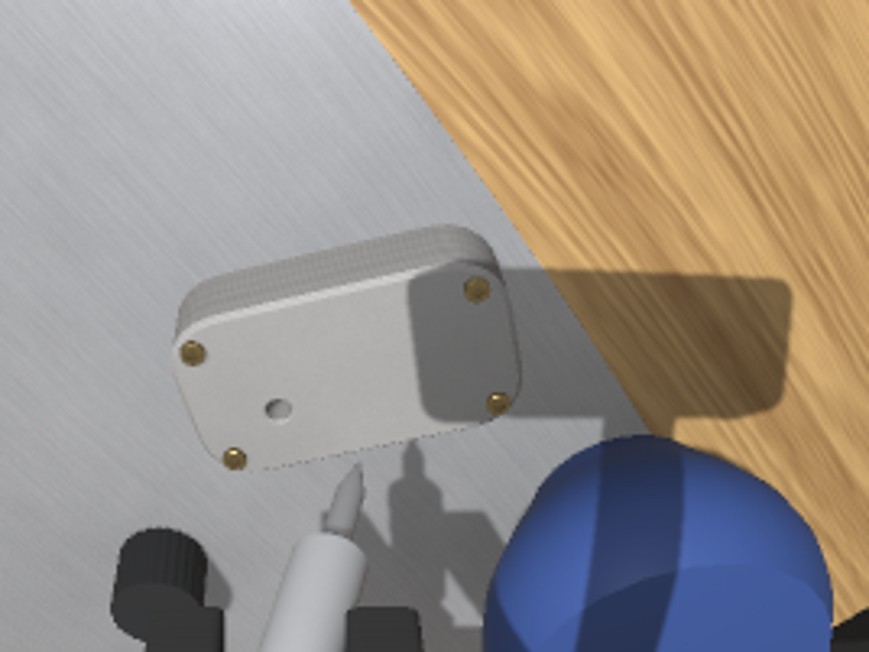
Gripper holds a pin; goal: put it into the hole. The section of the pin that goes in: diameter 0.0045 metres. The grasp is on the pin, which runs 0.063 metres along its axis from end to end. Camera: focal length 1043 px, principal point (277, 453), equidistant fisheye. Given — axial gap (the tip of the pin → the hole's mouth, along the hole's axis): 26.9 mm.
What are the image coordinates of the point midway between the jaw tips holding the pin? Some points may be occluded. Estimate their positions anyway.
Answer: (284, 641)
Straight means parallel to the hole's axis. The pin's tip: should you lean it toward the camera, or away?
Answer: away
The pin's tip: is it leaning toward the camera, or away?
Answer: toward
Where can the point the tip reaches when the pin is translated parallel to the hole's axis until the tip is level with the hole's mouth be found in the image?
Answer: (351, 364)
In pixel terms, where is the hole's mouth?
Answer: (278, 411)
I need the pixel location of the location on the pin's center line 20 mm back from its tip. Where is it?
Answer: (331, 556)
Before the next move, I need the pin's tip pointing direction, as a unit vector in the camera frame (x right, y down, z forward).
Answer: [0.25, -0.65, 0.71]
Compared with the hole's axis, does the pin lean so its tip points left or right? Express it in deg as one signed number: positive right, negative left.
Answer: 14
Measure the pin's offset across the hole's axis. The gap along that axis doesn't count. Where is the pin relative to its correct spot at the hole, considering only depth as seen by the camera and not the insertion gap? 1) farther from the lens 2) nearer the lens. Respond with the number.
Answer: 2
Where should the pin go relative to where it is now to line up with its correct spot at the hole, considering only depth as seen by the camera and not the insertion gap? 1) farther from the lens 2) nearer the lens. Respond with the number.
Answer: 1
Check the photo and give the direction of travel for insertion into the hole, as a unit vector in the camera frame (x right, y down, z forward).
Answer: [0.01, -0.63, 0.77]
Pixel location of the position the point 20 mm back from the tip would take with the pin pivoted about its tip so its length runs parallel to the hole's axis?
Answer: (365, 554)
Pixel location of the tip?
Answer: (359, 463)
